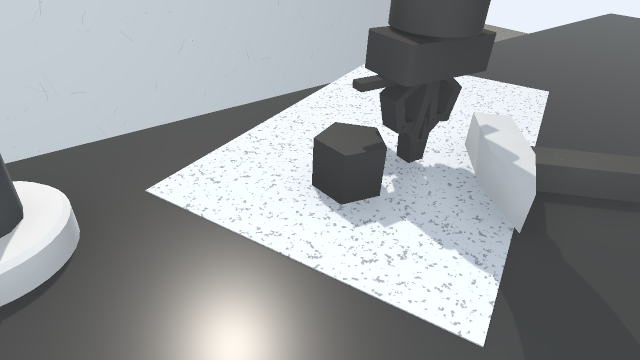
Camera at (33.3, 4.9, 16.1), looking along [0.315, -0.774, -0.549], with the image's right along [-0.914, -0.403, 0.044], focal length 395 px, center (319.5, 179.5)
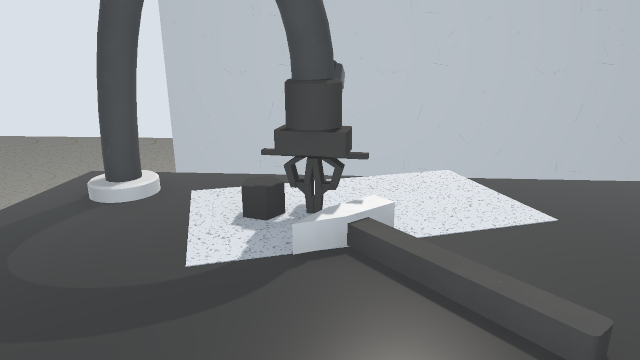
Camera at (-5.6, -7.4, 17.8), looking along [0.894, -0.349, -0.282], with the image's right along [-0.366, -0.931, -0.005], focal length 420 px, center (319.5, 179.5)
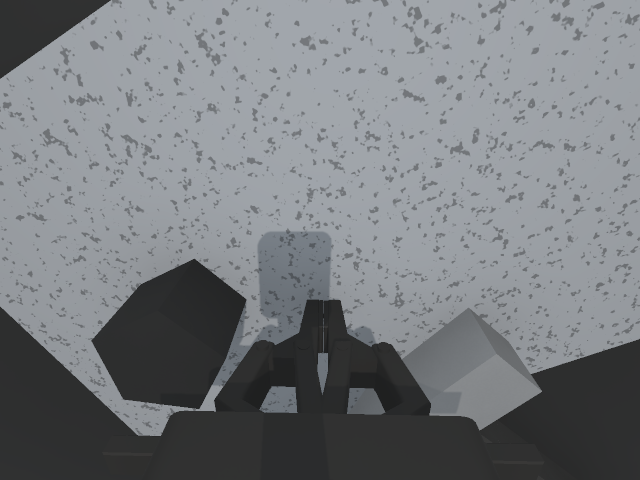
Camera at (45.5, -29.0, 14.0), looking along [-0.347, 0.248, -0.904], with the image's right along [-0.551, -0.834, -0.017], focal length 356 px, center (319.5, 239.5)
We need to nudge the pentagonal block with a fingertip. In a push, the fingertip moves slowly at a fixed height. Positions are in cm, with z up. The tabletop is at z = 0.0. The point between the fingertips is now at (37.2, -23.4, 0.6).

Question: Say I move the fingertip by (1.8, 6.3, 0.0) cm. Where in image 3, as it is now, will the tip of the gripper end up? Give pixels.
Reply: (193, 344)

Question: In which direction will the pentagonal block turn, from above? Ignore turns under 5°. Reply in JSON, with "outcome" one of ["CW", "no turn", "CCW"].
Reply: {"outcome": "CW"}

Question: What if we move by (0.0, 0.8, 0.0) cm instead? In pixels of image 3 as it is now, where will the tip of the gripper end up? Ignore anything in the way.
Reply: (308, 320)

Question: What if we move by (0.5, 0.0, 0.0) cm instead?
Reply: (317, 304)
